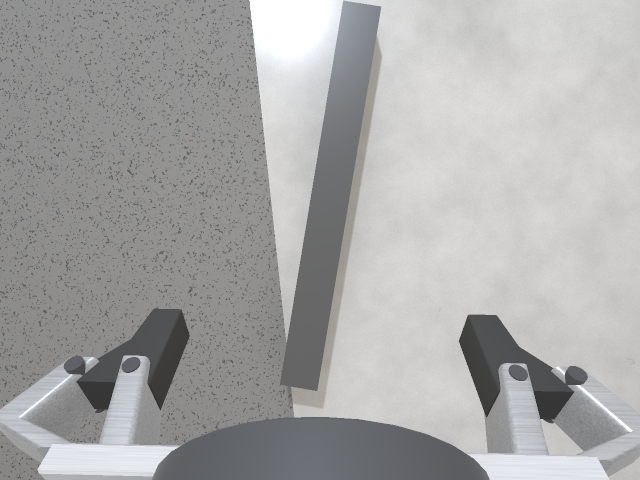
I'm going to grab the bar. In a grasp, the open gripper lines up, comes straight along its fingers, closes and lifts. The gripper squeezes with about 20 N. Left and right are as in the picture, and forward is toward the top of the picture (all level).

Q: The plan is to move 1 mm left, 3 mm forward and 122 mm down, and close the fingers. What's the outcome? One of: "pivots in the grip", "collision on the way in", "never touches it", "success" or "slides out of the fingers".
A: success

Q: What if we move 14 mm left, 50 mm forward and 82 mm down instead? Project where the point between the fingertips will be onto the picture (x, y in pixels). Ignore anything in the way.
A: (298, 196)

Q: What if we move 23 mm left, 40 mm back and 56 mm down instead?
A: (275, 379)

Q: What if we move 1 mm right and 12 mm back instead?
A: (325, 361)

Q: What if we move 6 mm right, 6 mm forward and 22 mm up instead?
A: (347, 326)
